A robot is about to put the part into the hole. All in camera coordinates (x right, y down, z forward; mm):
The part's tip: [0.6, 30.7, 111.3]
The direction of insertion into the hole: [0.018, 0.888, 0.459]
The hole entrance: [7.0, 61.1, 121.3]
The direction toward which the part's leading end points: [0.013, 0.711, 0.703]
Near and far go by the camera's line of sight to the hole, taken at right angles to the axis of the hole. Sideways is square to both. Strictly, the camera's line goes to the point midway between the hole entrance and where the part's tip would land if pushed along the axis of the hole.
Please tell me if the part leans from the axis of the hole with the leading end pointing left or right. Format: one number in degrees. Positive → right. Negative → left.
-1
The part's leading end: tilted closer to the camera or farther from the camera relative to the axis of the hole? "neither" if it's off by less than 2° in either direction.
farther
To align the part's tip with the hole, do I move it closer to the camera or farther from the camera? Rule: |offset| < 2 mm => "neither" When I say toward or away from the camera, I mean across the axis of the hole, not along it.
closer
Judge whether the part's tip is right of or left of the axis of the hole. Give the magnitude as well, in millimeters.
left, 5.9 mm
